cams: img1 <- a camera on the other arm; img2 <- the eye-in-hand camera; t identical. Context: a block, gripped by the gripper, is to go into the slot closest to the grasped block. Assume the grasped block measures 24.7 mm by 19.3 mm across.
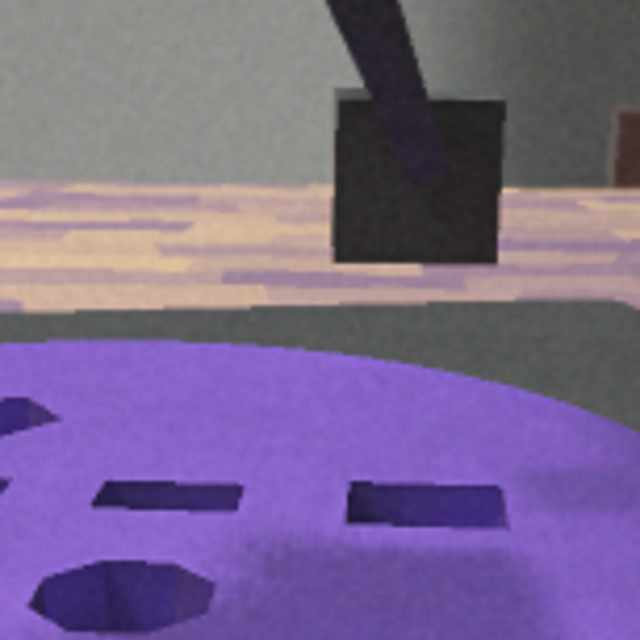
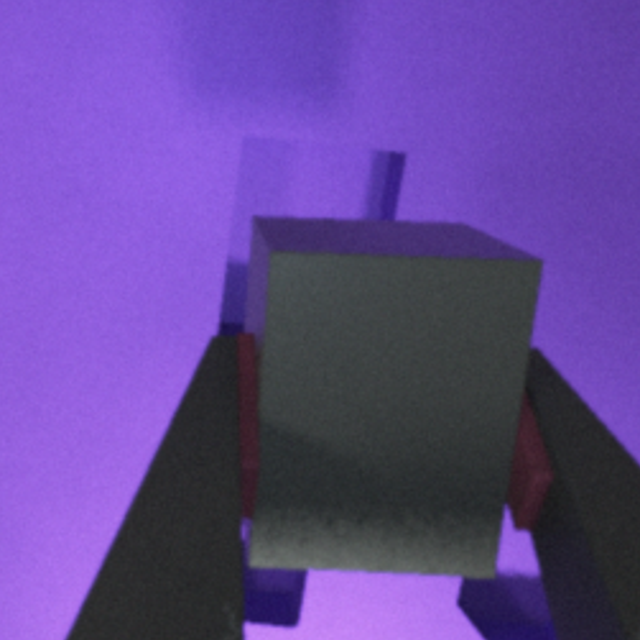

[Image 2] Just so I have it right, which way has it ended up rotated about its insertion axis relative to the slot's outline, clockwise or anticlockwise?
Anticlockwise

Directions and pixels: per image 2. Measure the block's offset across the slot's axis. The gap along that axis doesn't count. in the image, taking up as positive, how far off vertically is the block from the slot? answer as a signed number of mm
-4.1 mm

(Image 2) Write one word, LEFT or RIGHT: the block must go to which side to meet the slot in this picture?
RIGHT

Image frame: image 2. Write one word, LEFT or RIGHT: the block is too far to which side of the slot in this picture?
LEFT

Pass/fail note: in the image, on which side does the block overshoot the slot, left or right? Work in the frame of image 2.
Left
